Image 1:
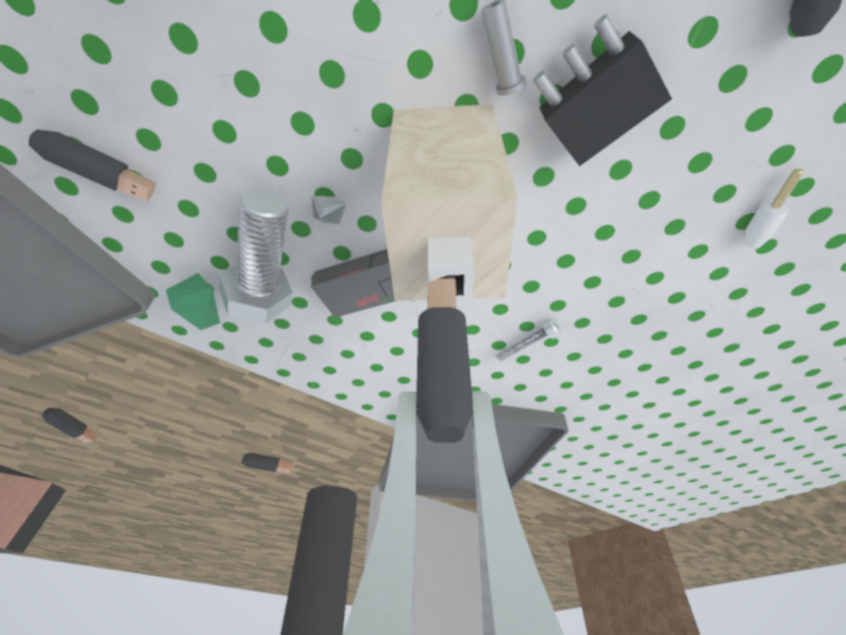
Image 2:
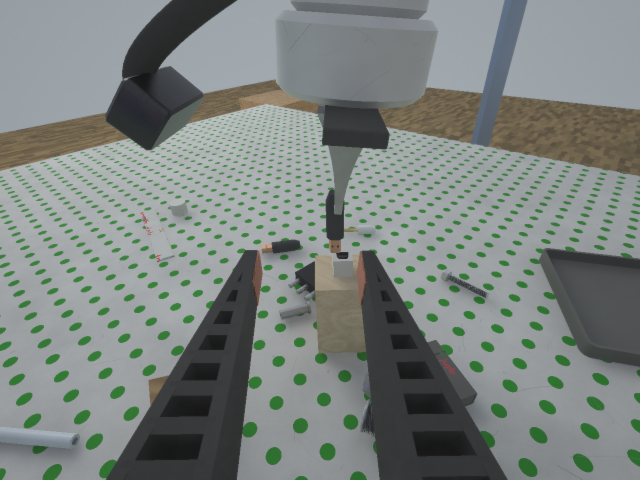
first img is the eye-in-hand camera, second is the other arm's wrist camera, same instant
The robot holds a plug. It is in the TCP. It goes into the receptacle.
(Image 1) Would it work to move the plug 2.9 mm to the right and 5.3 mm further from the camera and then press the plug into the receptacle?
No. Roll the plug 2° anticlockwise, as seen from its tail end. Then make that move, and push it straight in.
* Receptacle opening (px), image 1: [451, 285]
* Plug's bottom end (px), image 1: [440, 289]
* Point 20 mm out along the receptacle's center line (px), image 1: [453, 337]
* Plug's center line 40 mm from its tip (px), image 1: [444, 419]
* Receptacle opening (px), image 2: [342, 255]
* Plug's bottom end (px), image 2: [335, 250]
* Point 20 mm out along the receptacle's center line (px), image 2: [342, 231]
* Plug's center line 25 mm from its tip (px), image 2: [335, 218]
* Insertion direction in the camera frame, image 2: [0.03, 0.82, 0.57]
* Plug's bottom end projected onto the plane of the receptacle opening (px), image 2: [335, 258]
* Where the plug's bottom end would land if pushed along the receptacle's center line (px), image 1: [440, 272]
